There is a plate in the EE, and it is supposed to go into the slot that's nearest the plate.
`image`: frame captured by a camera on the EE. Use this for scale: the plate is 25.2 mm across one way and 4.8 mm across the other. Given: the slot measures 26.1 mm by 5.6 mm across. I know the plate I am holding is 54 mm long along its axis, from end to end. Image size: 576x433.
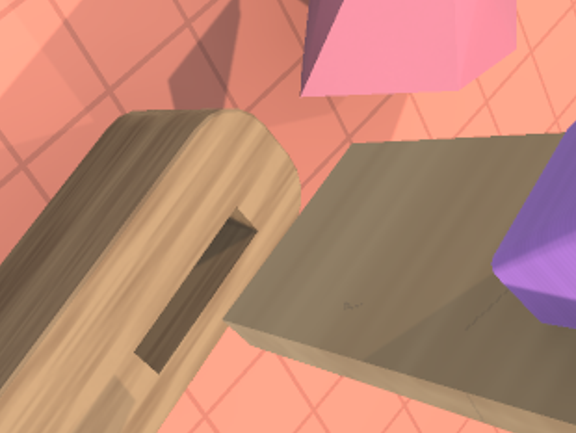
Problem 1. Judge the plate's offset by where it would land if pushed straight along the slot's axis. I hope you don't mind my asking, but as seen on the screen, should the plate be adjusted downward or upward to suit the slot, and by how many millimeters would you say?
Downward, 8 mm
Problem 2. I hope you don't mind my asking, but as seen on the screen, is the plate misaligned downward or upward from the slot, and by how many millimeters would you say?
Upward, 8 mm
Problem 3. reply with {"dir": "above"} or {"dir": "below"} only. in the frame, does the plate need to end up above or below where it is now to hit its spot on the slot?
{"dir": "below"}
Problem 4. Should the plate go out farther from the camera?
Yes
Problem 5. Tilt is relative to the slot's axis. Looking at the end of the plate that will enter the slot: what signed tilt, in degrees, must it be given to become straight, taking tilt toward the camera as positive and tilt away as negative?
10°
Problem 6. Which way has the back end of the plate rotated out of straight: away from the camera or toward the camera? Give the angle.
Toward the camera, 10°
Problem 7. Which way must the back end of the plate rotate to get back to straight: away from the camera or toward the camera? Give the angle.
Away from the camera, 10°
